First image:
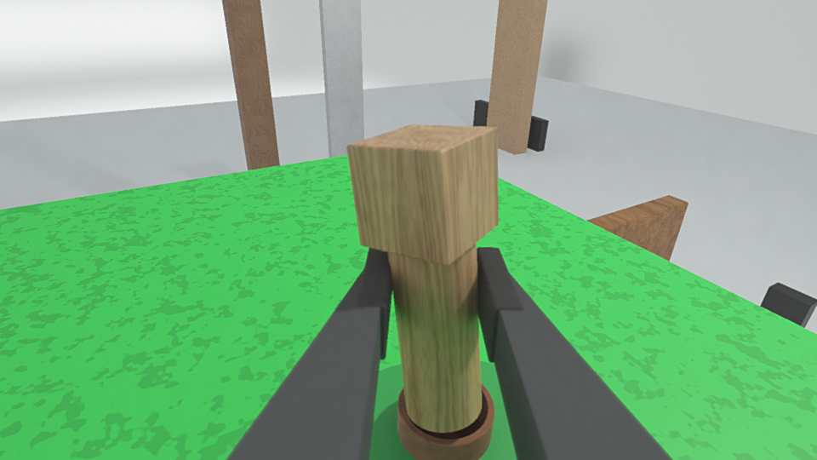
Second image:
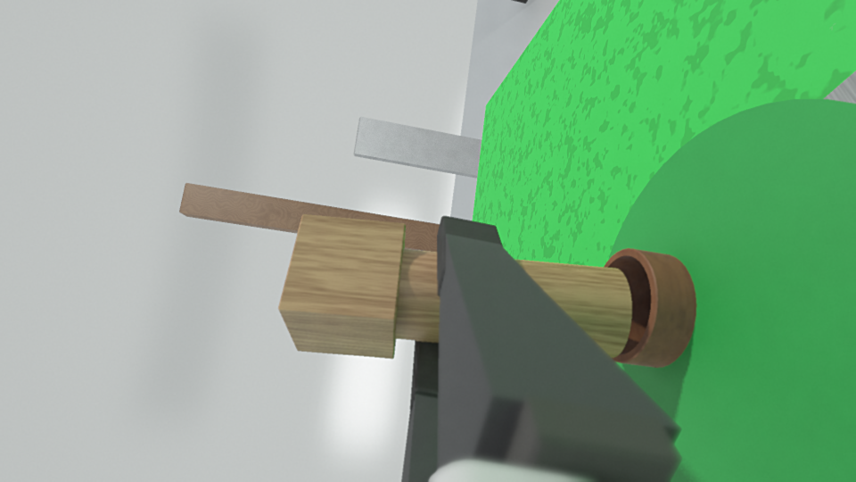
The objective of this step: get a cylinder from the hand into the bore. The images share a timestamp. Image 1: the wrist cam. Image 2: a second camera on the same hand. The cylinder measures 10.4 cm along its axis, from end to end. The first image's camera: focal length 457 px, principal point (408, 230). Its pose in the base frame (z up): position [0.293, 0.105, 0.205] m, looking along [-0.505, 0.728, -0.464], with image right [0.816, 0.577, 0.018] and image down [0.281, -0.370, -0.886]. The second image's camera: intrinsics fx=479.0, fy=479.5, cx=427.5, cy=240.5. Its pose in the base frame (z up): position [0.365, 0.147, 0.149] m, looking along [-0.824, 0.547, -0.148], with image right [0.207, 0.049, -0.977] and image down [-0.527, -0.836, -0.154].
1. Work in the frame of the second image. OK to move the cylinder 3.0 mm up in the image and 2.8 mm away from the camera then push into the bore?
No. Swing the cylinder's back end 3.1° up in the image and 7.5° toward the camera, pivoting on its tip. Then make that move, and guide it straight in.
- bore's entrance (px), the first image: (446, 403)
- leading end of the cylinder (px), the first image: (443, 402)
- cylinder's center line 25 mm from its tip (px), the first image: (439, 350)
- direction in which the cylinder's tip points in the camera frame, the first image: [0.09, 0.92, 0.38]
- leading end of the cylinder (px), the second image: (611, 312)
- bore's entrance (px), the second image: (620, 304)
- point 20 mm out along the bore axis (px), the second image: (565, 296)
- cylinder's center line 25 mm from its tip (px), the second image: (537, 305)
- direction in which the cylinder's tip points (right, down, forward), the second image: [1.00, 0.09, 0.02]
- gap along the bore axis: 4.5 mm
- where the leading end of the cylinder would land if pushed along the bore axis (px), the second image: (624, 314)
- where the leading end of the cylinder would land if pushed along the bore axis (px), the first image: (443, 410)
